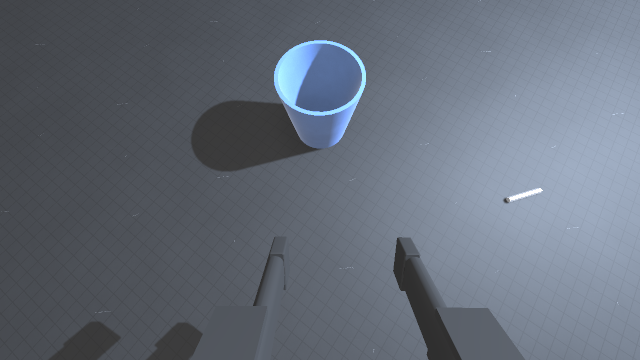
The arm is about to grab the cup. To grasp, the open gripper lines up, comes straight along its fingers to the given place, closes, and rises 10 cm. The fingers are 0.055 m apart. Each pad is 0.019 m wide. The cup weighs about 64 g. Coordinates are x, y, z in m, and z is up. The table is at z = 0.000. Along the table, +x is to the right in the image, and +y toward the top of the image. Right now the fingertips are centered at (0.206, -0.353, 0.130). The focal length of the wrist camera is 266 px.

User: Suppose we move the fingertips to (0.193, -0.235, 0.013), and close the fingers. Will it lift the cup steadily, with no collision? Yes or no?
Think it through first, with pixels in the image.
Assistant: Open fingertips: (294, 148) and (344, 149)
Their height above the table: 0.013 m
Way in: clear.
The fingers overlap it by 0.006 m from their tips.
They only catch its edge, so the first finger pushes it aside.
Answer: No

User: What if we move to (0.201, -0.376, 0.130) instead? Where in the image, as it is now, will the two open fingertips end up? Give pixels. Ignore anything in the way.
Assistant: (278, 302) and (390, 302)

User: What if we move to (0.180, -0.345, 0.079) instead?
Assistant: (261, 247) and (338, 247)

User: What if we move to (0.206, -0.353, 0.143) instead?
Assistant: (285, 252) and (401, 252)

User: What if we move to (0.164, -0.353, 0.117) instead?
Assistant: (218, 255) and (315, 256)

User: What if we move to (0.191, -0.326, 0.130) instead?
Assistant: (264, 204) and (363, 204)

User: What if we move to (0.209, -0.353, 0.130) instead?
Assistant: (295, 254) and (401, 254)

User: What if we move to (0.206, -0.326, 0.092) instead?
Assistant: (297, 217) and (377, 218)
